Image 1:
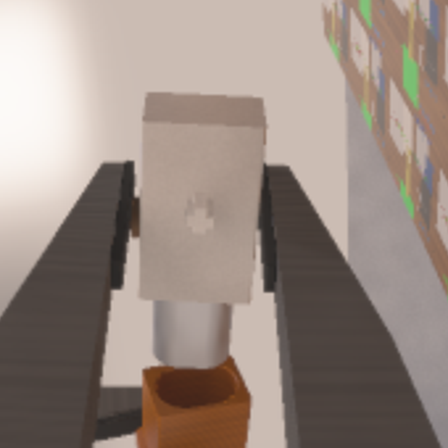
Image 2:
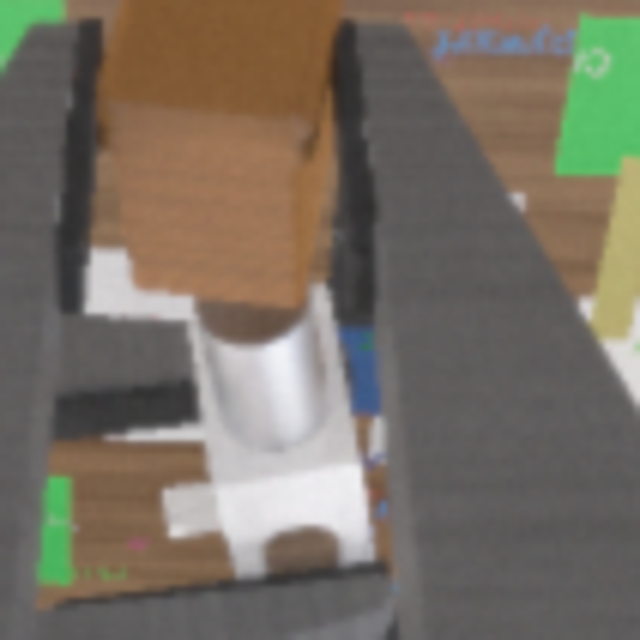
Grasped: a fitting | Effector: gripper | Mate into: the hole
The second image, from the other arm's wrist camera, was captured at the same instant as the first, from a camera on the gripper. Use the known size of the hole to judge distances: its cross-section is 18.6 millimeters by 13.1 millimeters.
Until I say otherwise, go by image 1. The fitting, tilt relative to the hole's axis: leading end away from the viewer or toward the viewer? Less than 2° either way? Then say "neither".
toward
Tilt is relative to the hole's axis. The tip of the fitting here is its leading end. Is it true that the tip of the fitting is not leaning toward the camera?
No
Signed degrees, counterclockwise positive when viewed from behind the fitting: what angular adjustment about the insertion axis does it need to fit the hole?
+17
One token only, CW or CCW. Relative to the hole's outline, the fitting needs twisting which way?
CCW
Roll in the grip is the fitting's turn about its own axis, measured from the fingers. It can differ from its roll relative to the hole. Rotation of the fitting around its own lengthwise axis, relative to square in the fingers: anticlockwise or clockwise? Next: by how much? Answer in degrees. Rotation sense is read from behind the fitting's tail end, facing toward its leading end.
0°
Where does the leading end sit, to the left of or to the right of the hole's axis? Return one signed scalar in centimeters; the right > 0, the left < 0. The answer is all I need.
-0.18
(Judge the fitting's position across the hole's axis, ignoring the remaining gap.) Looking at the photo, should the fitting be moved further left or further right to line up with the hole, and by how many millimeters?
Further right, 1.8 mm
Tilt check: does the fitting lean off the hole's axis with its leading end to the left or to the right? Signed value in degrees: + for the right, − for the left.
0
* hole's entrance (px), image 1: (196, 384)
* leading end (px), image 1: (190, 352)
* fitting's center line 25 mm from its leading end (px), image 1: (195, 256)
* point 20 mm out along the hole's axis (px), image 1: (200, 317)
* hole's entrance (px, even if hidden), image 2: (234, 209)
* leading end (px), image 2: (249, 279)
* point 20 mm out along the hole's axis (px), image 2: (243, 331)
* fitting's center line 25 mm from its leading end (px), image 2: (277, 415)
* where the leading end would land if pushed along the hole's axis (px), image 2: (245, 223)
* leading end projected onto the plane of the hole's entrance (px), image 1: (188, 381)
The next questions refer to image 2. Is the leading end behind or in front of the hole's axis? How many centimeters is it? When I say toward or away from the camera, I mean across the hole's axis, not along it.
0.18 cm in front
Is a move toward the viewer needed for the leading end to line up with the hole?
no
